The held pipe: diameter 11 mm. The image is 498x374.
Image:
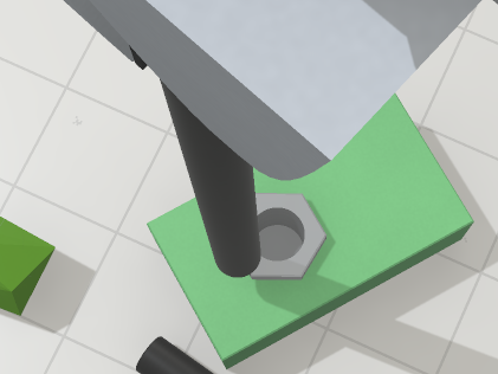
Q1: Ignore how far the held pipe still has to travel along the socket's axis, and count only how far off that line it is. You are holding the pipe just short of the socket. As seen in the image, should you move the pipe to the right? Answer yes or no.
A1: Yes
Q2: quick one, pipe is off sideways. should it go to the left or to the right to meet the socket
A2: to the right
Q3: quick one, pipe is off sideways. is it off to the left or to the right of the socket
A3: to the left
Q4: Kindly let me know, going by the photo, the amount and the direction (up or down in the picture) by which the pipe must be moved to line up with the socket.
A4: Up, 8 mm
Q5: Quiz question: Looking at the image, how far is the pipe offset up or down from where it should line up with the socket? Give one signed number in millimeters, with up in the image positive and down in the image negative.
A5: -8 mm
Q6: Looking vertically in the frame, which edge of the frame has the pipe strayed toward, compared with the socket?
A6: The bottom edge
